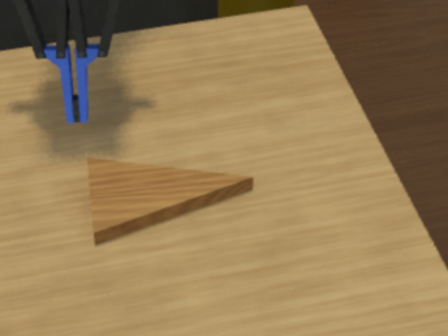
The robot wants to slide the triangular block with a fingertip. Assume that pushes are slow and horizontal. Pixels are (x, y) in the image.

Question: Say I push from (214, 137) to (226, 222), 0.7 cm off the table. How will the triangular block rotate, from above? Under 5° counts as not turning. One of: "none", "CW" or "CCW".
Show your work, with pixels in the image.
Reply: In the image, it goes mostly down.
The center of mass is at (145, 194).
The push's line passes right of the center of mass.
Pushing down, right of the center of mass, turns it clockwise.
Answer: CW
